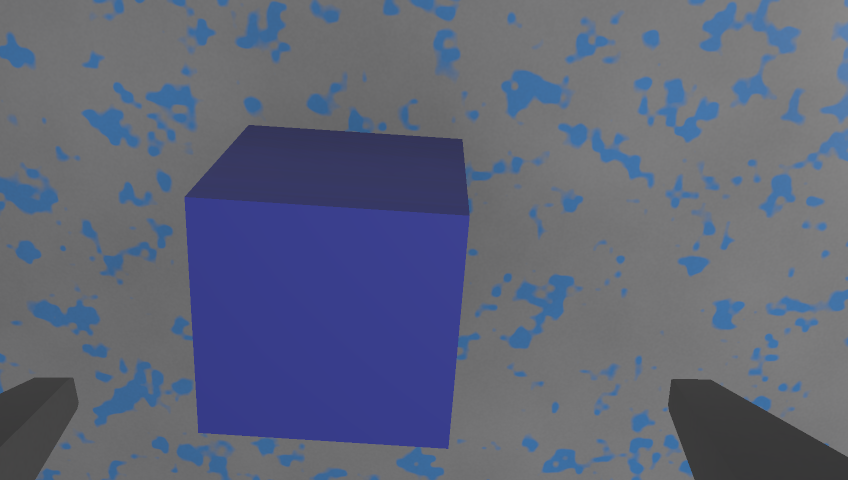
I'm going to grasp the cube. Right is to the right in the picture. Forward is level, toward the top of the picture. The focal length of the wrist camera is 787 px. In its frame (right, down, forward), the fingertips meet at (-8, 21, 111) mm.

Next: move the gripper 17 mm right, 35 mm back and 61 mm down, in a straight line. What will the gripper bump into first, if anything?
The cube

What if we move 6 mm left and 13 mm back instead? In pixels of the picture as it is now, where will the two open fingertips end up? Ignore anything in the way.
(49, 463) and (616, 466)

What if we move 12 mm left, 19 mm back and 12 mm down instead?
(58, 448) and (565, 450)

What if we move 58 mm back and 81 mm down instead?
(243, 404) and (560, 405)
